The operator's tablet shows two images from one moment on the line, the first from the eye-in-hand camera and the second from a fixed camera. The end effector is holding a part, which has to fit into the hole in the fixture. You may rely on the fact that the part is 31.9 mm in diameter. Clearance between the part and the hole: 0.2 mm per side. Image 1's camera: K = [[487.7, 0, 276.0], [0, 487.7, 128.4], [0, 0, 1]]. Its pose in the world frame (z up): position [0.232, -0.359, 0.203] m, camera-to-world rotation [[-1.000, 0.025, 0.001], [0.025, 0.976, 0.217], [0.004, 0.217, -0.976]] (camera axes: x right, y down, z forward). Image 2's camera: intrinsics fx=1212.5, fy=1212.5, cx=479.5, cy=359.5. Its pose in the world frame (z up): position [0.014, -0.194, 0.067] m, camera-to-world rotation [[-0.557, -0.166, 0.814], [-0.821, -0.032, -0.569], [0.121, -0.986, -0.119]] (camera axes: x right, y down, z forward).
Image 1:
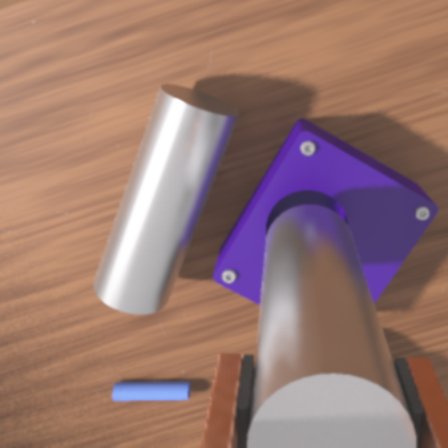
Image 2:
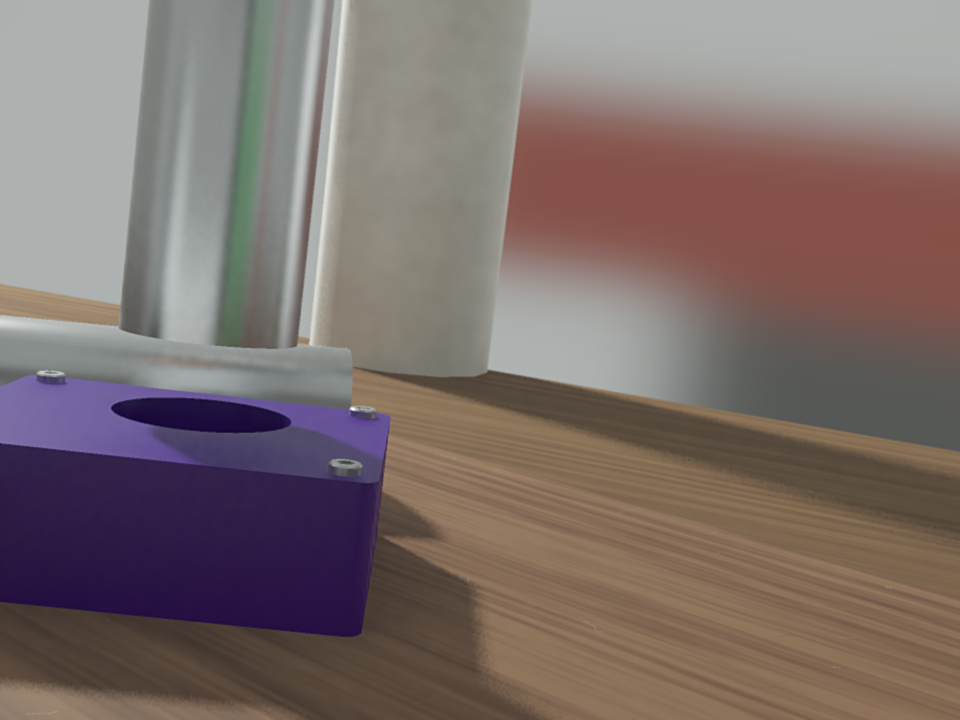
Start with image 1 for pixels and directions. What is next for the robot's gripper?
It's lined up and straight, so guide it straight in.
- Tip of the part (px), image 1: (309, 246)
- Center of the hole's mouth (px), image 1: (307, 229)
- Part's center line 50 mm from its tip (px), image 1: (318, 329)
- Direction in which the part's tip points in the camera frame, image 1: [0.02, -0.20, 0.98]
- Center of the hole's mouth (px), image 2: (202, 414)
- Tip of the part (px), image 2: (209, 336)
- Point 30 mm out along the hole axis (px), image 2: (218, 251)
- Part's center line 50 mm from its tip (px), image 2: (237, 57)
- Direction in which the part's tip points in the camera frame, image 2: [-0.12, 0.99, 0.09]
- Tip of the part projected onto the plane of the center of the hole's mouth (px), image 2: (202, 414)
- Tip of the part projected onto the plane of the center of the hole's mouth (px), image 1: (306, 229)
